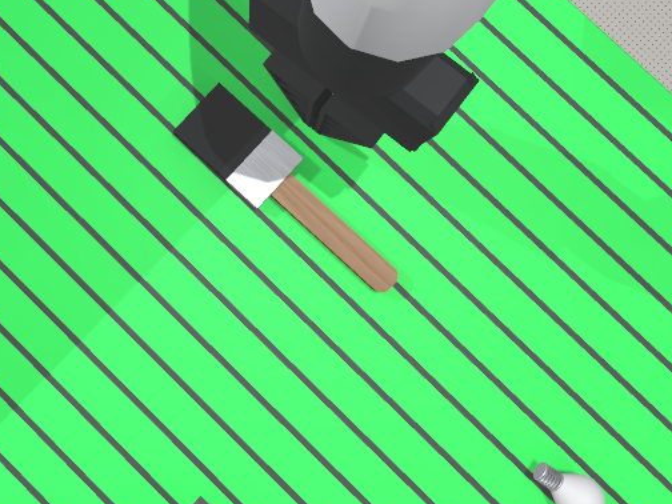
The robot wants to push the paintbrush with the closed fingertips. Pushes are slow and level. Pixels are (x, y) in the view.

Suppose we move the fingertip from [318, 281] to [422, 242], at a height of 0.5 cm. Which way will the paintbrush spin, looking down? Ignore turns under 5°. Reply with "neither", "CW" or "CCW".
CCW
